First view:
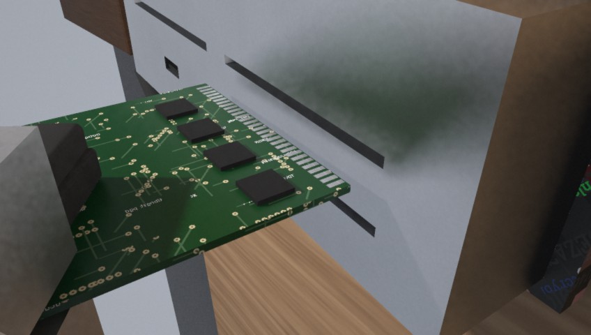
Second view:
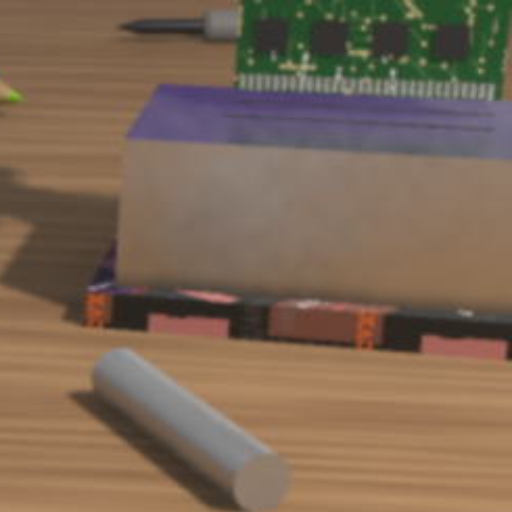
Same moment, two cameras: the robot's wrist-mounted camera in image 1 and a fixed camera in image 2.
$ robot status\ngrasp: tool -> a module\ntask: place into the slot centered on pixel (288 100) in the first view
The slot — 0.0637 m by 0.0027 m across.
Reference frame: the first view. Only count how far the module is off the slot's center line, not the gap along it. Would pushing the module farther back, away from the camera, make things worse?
Yes
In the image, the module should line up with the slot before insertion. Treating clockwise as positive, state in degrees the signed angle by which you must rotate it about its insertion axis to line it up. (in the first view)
+2°
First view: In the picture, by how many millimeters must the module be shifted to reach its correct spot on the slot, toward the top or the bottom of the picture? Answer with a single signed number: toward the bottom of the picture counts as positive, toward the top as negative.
-4 mm
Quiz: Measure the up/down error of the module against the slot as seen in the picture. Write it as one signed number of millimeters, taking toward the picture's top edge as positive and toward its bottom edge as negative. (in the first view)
-4 mm
